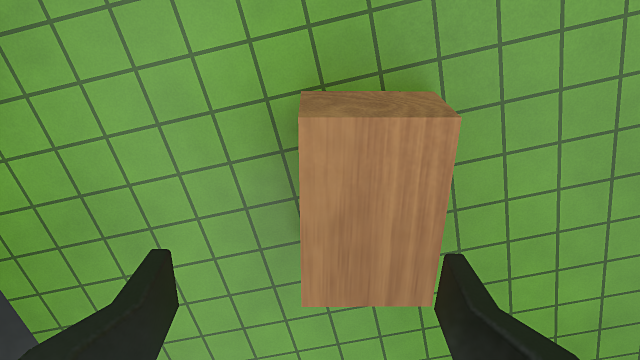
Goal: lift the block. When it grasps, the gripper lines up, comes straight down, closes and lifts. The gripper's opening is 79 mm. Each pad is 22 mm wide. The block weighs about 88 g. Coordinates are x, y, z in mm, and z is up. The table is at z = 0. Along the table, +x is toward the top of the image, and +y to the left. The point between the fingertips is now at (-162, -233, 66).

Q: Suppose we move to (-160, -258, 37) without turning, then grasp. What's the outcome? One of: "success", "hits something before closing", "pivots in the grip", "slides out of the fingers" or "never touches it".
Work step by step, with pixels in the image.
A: Open fingertips: (268, 223) and (487, 227)
Their height above the table: 37 mm
Way in: clear.
Between the pads: nothing. They close 3 mm short of it.
Answer: never touches it

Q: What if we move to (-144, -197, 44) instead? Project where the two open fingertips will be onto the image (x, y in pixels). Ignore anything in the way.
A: (75, 192) and (318, 196)

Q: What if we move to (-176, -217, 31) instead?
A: (165, 252) and (368, 255)

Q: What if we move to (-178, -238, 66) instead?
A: (198, 319) and (448, 322)

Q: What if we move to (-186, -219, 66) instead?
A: (142, 340) and (386, 343)
